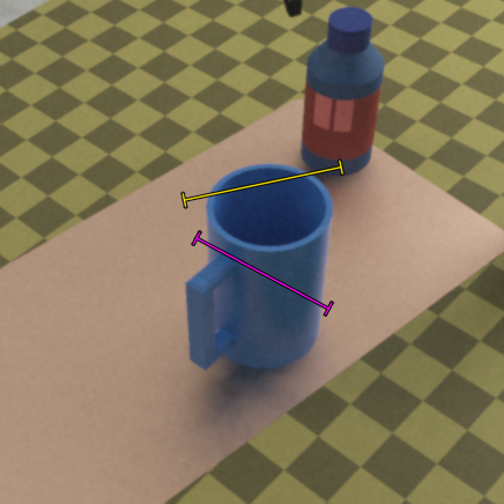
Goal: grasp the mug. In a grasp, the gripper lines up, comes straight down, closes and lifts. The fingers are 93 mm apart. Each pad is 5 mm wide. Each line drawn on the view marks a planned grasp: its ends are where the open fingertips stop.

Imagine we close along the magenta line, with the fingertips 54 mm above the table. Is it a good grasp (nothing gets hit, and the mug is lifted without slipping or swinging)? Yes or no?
Yes
